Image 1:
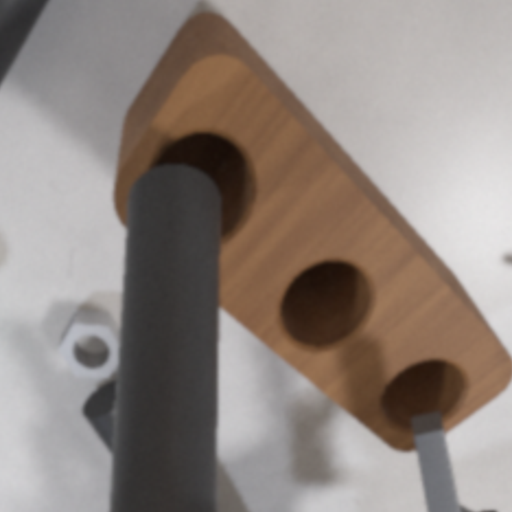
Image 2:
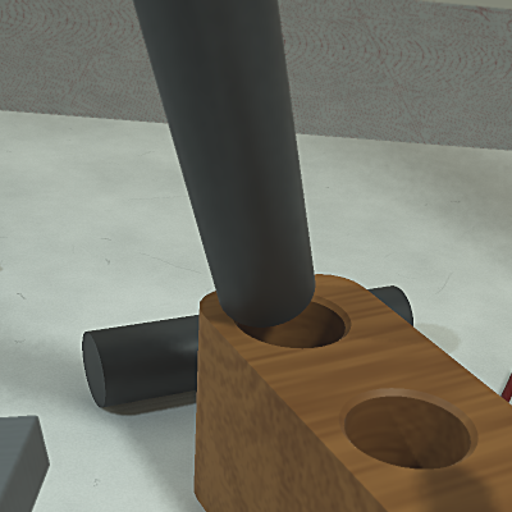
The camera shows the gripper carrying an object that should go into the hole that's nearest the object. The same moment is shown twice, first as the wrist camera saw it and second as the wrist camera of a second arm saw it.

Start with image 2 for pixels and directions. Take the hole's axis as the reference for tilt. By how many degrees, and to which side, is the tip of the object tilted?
11° to the right

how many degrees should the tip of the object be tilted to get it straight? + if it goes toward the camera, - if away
+25°

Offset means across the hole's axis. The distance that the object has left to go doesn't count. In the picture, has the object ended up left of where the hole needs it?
Yes

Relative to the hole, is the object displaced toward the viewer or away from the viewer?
Away from the viewer

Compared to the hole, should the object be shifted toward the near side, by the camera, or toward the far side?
Toward the near side, 2.0 mm.
